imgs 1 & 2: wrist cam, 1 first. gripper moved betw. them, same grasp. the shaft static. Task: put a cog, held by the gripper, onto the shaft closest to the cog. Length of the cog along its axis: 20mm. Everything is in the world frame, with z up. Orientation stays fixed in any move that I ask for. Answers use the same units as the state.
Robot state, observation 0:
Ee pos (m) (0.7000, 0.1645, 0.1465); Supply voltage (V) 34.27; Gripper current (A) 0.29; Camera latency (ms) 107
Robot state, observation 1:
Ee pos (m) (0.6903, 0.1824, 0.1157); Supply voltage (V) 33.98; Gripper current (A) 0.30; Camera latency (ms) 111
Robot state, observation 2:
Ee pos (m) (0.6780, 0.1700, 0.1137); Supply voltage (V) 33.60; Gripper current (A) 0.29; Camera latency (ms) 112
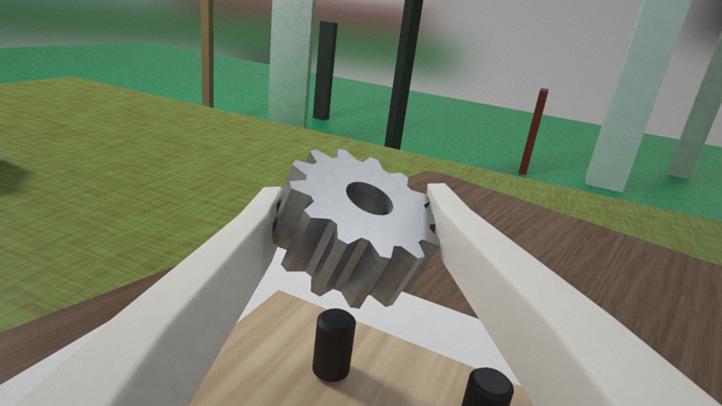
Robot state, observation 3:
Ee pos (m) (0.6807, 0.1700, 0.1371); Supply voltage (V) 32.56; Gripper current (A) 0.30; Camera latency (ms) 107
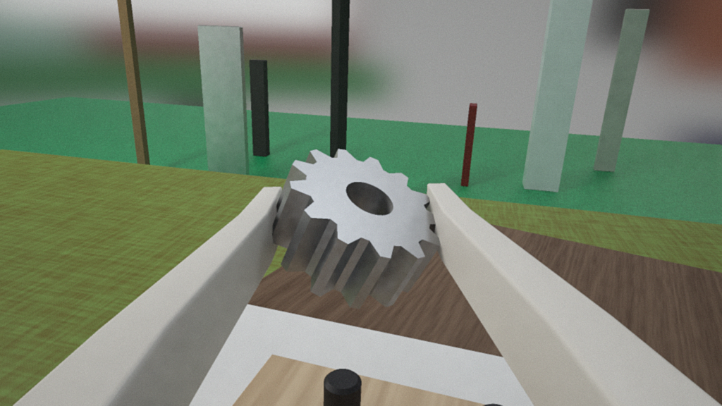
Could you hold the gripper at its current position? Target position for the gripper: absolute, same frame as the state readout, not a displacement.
(0.6807, 0.1700, 0.1371)
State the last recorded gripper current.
0.30 A
